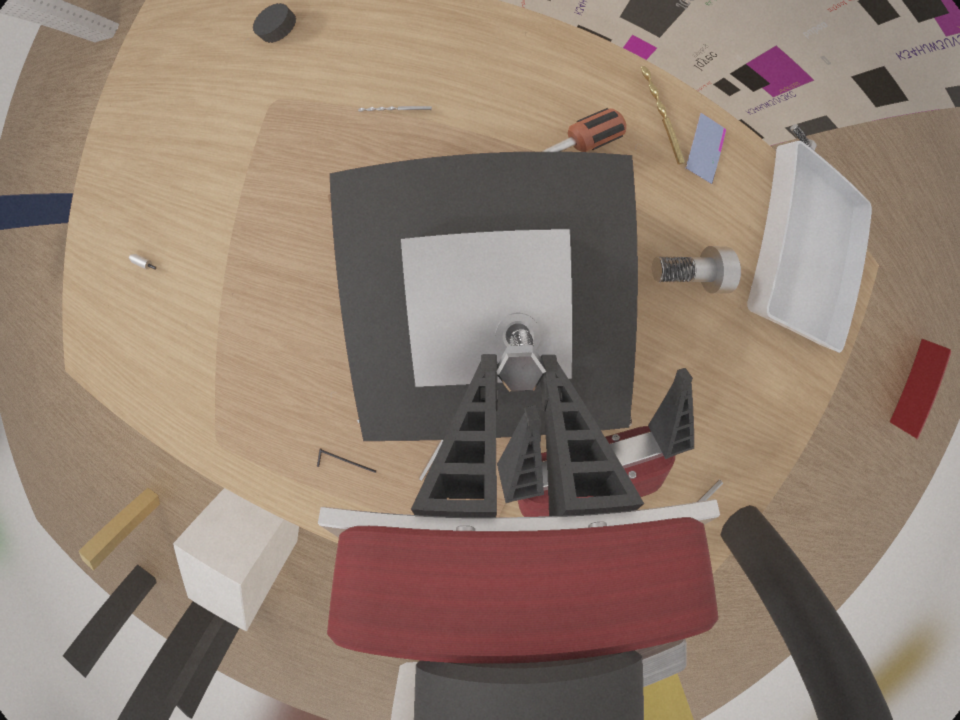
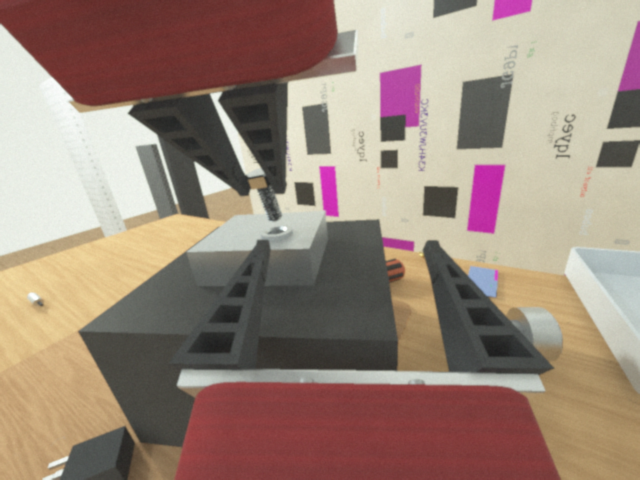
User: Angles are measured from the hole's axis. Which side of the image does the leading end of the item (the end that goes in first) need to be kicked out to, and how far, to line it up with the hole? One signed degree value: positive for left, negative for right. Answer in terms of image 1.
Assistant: 5°
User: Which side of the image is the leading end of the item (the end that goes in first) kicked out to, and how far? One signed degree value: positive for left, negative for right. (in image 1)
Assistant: -5°
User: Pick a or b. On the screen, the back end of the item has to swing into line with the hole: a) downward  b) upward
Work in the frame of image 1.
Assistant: b
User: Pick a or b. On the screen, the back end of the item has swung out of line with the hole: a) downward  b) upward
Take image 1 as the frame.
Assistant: a
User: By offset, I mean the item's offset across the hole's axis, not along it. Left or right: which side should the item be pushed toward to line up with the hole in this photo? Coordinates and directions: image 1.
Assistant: left
